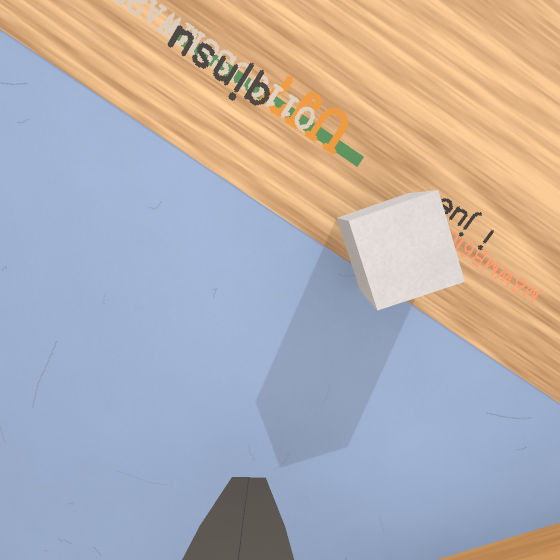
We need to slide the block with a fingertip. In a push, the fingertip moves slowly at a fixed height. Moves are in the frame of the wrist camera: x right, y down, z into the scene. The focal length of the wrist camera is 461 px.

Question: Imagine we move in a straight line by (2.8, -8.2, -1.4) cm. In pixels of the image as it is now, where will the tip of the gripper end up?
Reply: (360, 182)

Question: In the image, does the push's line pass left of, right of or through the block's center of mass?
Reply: Left of it

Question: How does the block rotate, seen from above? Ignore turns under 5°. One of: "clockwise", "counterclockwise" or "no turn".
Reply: clockwise
